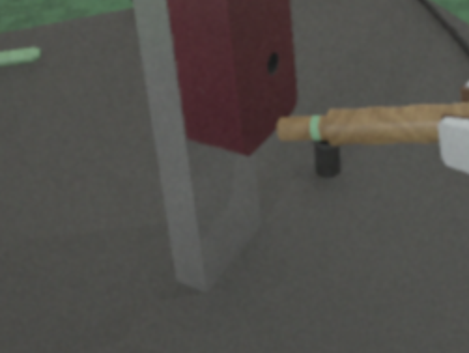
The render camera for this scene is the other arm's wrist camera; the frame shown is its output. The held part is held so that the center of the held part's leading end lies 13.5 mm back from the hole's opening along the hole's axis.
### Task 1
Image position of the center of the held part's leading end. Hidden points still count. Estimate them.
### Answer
[281, 129]

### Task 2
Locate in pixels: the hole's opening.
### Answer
[273, 63]

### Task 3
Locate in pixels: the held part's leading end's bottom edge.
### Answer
[281, 141]

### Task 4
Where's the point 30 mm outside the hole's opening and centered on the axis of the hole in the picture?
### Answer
[350, 78]

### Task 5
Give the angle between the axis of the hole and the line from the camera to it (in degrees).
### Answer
61°

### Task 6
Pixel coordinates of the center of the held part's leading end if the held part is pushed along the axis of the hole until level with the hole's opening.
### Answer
[247, 121]

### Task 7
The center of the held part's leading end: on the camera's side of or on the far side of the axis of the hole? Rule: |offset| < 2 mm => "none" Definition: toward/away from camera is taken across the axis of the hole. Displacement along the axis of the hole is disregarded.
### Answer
camera's side

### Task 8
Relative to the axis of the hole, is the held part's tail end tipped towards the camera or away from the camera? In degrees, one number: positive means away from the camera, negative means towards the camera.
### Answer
2

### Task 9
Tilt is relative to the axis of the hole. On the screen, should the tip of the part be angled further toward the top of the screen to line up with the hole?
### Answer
Yes

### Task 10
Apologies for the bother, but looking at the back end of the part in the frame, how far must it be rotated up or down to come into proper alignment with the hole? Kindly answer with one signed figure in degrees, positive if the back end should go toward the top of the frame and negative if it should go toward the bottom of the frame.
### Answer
-14°
